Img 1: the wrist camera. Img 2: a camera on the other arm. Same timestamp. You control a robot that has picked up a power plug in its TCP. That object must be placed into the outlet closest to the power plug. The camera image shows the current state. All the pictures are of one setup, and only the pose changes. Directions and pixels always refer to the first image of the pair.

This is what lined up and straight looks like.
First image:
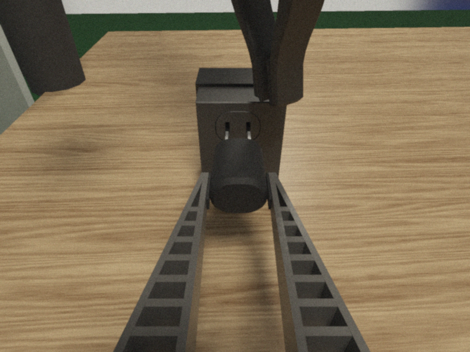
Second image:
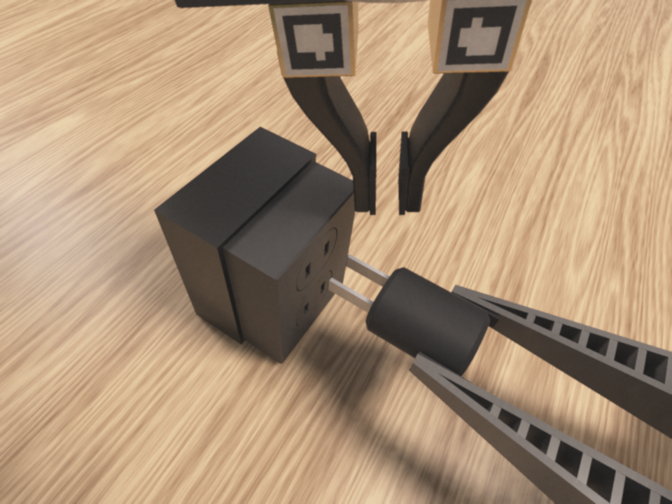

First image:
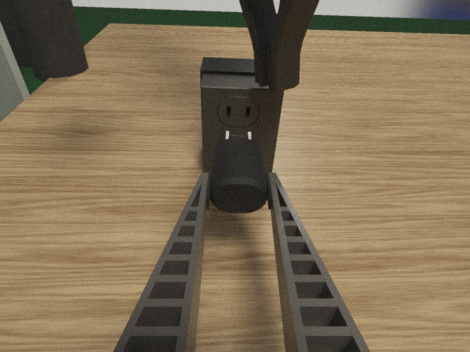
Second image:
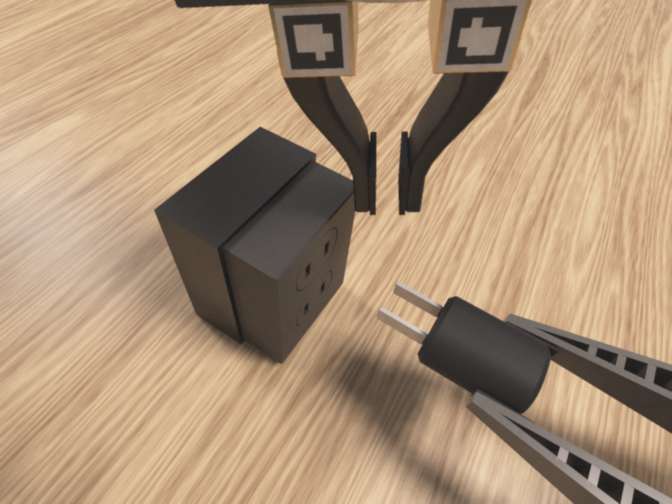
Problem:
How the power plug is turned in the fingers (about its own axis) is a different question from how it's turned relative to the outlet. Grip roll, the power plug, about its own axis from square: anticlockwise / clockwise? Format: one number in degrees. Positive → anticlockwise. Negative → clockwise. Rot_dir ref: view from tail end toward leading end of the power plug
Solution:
-2
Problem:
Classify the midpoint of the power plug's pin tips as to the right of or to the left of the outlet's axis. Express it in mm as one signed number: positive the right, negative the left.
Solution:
-0.2
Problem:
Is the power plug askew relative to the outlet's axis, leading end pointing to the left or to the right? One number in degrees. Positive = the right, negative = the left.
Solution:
0
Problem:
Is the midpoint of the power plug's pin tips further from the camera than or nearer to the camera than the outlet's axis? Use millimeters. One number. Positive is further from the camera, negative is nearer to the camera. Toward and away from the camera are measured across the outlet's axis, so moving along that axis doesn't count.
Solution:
-0.1
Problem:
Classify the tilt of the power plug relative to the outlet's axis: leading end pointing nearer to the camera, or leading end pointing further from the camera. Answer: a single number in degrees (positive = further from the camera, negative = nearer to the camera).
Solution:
0
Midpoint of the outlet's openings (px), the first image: [238, 112]
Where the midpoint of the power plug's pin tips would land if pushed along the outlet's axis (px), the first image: [237, 112]

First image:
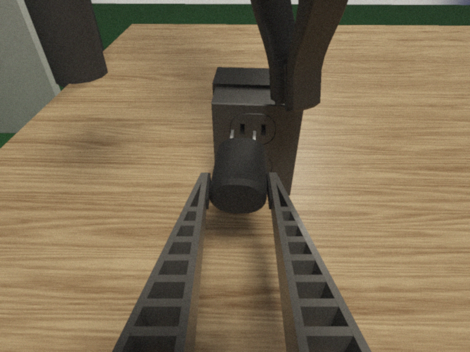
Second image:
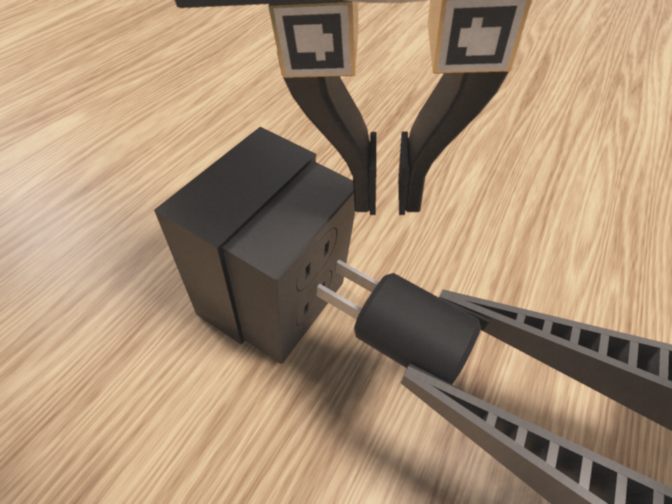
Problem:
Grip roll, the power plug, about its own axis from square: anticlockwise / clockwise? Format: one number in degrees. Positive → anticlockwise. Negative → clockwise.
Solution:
0
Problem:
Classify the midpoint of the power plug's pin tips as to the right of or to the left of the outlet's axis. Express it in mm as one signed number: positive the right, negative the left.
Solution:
-5.3
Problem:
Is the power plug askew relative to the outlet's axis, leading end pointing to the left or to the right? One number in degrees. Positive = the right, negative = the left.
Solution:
0
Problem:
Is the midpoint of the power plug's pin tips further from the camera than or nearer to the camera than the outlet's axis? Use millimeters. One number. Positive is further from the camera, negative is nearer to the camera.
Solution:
-1.0
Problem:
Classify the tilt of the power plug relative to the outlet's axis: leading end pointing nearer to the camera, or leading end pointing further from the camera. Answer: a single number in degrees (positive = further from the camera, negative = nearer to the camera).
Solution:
0
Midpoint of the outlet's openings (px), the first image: [252, 129]
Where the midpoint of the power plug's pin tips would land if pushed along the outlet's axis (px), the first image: [244, 127]

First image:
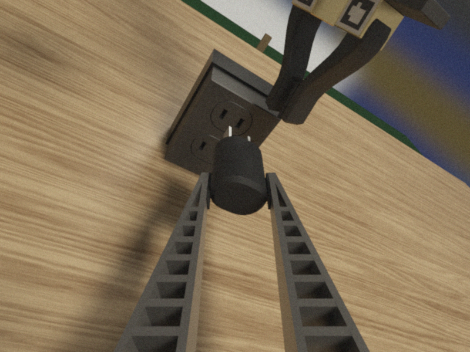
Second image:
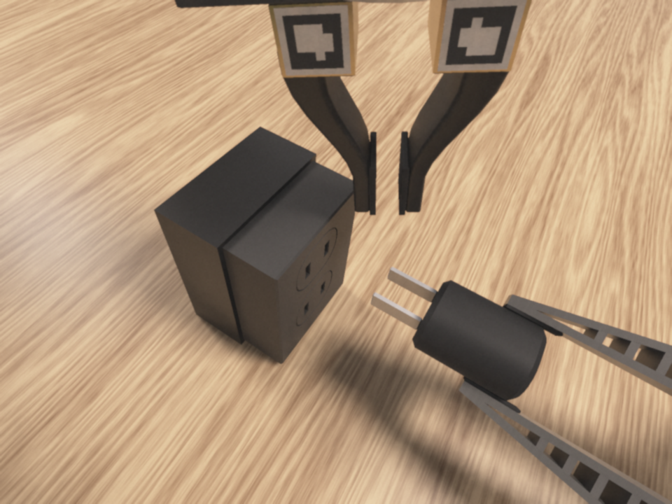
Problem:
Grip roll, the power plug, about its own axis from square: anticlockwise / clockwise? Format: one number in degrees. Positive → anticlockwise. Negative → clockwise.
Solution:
-31
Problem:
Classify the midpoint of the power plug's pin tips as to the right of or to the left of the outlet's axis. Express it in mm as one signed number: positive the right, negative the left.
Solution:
3.3
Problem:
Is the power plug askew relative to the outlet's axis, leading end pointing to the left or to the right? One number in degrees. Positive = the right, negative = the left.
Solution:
0
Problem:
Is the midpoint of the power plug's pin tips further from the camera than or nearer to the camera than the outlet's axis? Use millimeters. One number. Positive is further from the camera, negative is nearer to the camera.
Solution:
-3.5
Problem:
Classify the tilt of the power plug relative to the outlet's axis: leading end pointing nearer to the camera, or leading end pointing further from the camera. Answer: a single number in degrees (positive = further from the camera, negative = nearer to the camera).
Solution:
0
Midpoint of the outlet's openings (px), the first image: [231, 119]
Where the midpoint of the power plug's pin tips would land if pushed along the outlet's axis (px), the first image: [236, 114]

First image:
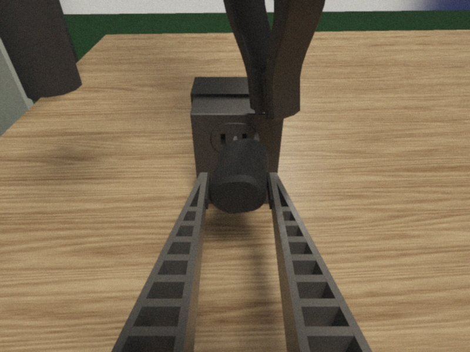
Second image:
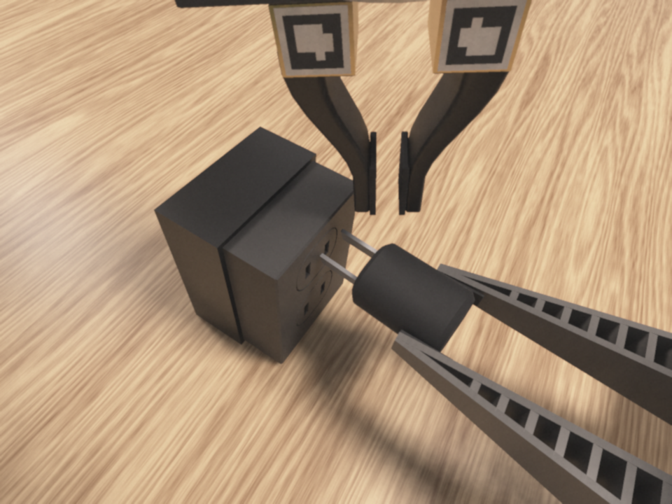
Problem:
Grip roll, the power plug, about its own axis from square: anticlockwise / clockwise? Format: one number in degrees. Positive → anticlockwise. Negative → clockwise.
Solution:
15
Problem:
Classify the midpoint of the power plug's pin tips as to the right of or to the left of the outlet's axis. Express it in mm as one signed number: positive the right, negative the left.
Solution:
7.9
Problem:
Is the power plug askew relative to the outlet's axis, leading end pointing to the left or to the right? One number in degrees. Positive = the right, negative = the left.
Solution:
7
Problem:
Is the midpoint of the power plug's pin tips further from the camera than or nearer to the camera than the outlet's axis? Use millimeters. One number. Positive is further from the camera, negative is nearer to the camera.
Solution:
-1.1
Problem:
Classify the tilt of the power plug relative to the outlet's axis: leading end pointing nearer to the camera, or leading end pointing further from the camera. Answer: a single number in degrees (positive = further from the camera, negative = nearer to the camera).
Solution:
3
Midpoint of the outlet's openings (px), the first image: [233, 139]
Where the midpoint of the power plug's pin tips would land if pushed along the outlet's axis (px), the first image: [246, 137]

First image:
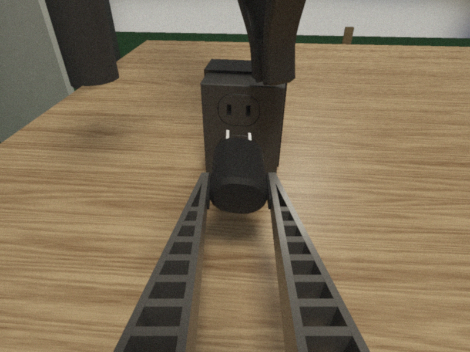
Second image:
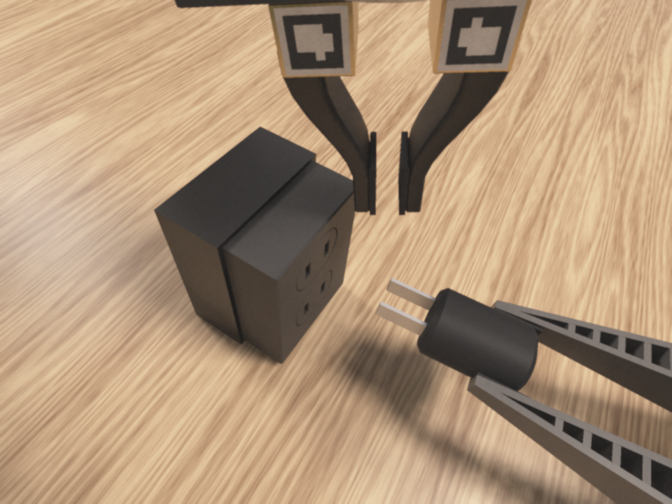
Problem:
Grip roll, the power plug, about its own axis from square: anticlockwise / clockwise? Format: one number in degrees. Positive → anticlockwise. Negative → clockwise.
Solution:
-9
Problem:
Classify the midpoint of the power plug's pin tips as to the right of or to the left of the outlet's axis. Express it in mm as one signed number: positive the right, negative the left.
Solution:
3.6
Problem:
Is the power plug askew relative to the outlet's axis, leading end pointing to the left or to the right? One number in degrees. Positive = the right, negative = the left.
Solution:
-8
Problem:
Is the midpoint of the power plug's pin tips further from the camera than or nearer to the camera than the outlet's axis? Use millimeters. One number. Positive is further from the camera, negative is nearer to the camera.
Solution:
3.0
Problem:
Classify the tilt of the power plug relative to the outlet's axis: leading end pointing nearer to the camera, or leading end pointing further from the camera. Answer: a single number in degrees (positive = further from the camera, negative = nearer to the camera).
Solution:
-2
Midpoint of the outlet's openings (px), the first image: [238, 110]
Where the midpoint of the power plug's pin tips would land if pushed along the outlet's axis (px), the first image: [242, 116]
